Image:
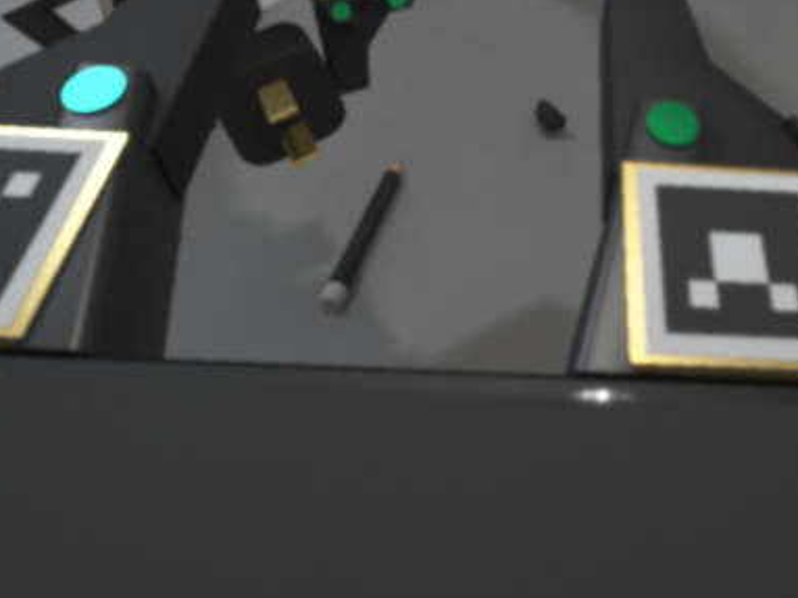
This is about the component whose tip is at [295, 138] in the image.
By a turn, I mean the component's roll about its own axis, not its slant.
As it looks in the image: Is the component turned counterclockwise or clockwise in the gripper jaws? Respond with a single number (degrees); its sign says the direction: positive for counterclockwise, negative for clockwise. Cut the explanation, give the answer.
12.6
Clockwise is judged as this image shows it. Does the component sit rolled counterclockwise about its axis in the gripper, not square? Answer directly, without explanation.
Yes
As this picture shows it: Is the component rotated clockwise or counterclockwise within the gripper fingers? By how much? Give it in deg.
Counterclockwise, 12.6°
